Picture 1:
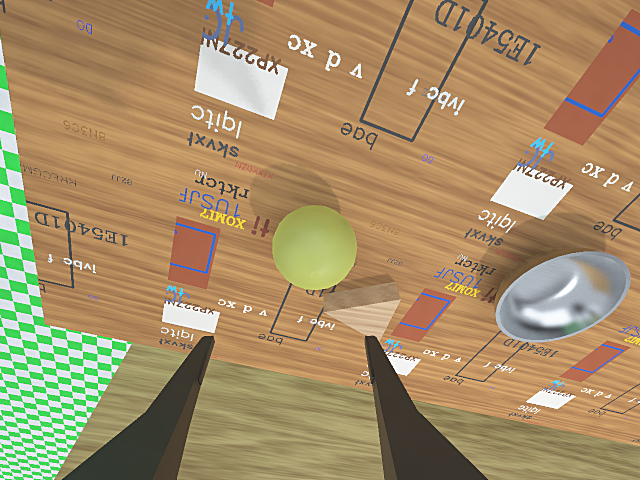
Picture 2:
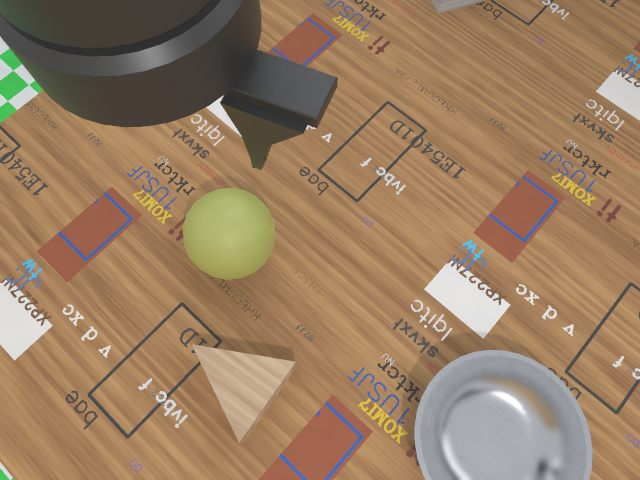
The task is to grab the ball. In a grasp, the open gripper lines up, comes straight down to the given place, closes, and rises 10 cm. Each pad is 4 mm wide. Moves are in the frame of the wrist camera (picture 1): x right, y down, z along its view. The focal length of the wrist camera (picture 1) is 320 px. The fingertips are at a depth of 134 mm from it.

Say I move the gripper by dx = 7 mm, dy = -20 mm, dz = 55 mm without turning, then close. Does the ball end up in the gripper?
No
